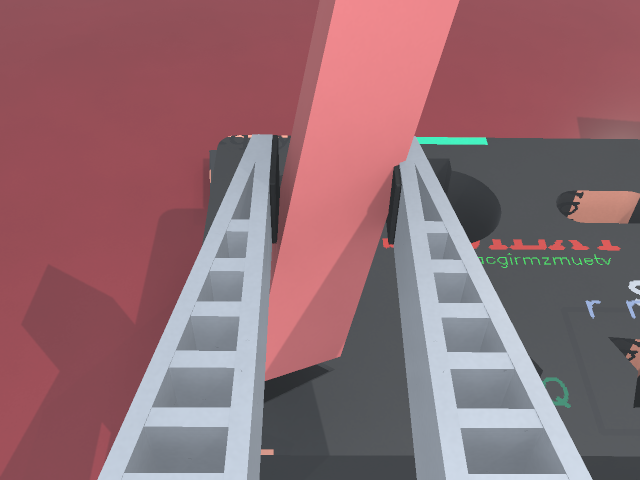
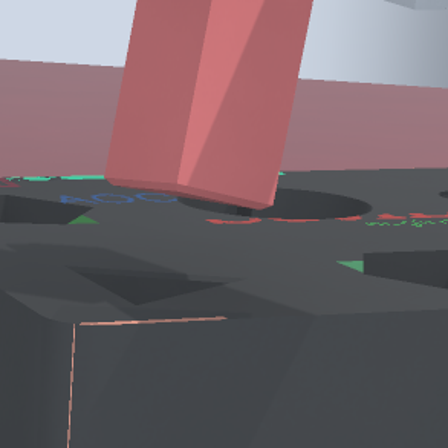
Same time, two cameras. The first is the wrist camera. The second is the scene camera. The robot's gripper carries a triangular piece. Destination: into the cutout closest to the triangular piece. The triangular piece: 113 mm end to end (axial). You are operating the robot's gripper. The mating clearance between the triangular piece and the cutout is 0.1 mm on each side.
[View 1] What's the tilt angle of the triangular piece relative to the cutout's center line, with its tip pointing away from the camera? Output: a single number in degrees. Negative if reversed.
-6
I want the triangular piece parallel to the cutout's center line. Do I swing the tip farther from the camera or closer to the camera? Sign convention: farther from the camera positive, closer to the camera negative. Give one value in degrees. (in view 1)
6
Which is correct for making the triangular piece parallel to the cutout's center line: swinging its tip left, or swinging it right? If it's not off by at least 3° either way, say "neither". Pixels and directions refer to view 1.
Right
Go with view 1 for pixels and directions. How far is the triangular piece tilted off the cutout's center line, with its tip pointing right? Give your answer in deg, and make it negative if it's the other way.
-11
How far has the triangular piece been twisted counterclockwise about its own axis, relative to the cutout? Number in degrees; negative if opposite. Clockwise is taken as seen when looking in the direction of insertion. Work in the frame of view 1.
0
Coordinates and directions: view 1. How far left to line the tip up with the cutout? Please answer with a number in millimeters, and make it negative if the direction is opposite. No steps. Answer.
2
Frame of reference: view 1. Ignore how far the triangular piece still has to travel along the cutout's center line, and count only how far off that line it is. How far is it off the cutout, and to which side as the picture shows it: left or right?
2 mm to the right
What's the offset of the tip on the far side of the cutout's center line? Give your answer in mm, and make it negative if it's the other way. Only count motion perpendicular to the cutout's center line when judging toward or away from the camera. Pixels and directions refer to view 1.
-4
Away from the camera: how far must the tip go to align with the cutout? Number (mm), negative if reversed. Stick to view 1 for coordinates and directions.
4
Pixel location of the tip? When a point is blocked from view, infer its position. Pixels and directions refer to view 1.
[281, 351]
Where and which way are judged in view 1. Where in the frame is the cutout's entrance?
[273, 369]
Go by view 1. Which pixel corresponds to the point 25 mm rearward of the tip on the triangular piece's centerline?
[301, 271]
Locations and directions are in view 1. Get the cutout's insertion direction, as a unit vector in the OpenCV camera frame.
[-0.02, 0.70, 0.71]
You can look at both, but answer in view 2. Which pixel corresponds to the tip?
[182, 195]
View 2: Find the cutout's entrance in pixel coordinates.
[149, 282]
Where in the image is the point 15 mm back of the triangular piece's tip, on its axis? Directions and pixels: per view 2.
[204, 85]
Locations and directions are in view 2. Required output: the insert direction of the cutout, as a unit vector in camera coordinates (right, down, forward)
[-0.02, 0.96, 0.29]
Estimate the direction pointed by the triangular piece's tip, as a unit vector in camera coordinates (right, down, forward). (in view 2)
[-0.17, 0.98, 0.13]
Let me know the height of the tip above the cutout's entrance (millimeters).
13
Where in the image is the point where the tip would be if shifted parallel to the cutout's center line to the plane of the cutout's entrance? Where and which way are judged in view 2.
[176, 287]
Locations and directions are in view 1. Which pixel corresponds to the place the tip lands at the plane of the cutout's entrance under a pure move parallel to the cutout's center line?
[282, 382]
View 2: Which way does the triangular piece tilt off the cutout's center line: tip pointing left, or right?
Left
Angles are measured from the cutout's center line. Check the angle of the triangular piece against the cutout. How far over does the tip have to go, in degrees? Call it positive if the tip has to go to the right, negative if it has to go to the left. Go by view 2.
+7°
